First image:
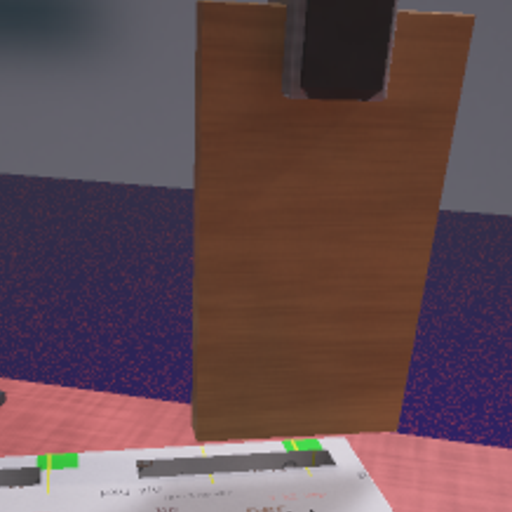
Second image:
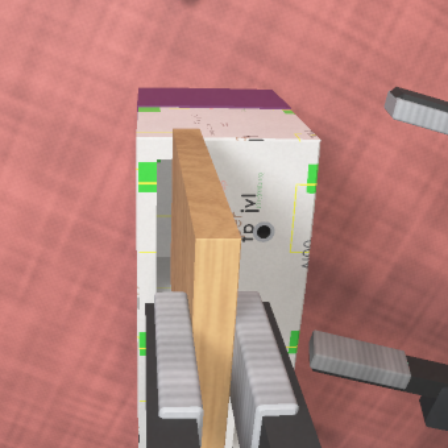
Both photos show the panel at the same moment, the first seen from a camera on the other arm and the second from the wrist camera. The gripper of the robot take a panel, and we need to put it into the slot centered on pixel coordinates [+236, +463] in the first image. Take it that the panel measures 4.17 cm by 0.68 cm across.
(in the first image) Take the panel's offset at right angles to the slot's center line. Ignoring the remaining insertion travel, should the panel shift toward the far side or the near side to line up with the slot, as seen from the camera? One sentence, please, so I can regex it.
It should shift toward the far side.
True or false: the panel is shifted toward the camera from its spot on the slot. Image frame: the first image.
True
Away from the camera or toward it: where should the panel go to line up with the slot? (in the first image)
Away from it
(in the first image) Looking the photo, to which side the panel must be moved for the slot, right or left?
Left
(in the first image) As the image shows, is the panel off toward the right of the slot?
Yes
